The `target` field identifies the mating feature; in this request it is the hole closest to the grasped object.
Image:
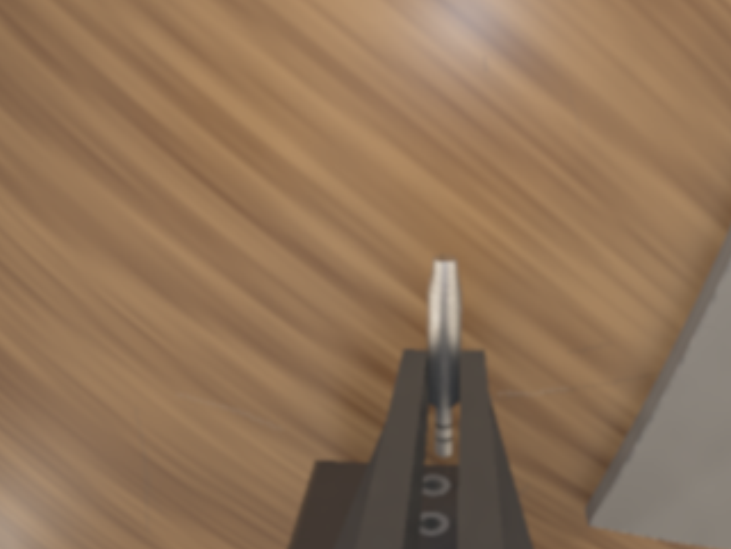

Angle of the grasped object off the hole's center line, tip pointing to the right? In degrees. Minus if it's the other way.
0
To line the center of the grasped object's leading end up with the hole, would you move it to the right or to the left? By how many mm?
2.3 mm left
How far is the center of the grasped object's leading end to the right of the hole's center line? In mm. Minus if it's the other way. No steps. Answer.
+2.3
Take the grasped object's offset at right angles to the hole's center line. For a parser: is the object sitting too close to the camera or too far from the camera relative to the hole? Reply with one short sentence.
It is too far from the camera.
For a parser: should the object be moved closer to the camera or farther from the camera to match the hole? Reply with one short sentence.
It should be moved closer to the camera.
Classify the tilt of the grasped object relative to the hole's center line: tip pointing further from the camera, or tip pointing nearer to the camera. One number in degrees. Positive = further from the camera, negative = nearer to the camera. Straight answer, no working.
+1
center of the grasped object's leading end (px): (443, 453)
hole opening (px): (433, 485)
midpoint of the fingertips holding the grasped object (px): (444, 371)
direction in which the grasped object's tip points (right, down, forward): [-0.02, 0.96, 0.27]
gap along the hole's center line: 7.6 mm
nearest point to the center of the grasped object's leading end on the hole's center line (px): (433, 458)
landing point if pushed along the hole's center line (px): (443, 480)
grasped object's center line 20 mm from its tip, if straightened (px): (443, 373)
